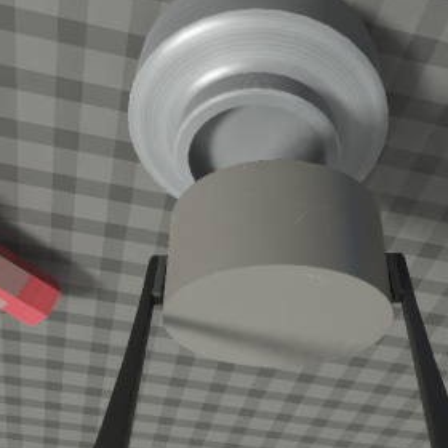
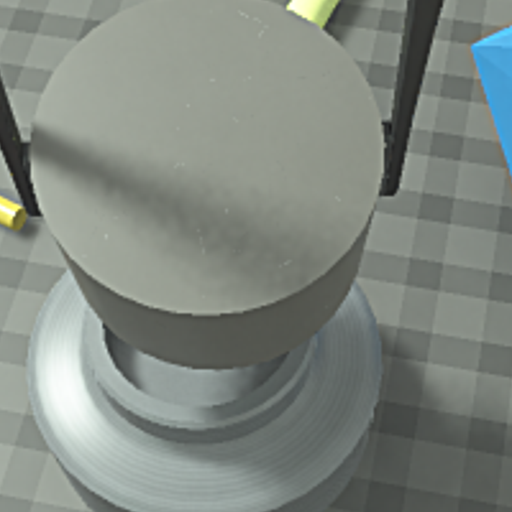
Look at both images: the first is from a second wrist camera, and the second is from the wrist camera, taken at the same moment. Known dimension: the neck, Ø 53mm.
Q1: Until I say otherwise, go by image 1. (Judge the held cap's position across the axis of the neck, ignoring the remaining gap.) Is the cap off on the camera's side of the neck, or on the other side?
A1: the camera's side
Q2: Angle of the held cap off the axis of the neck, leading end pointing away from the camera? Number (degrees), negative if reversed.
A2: -11
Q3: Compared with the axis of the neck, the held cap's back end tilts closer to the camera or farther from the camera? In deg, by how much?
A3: farther, 11°
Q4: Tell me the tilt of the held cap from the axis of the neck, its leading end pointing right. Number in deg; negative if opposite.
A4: 0
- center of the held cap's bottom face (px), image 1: (275, 225)
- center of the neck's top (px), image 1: (257, 162)
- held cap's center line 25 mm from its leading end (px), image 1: (277, 306)
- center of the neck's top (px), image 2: (199, 320)
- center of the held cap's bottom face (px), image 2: (215, 228)
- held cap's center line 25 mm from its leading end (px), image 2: (209, 162)
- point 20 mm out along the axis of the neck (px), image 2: (192, 269)
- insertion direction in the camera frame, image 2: [0.01, 0.37, 0.93]
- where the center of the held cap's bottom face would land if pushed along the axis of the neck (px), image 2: (223, 310)
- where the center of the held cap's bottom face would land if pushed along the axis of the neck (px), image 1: (274, 157)
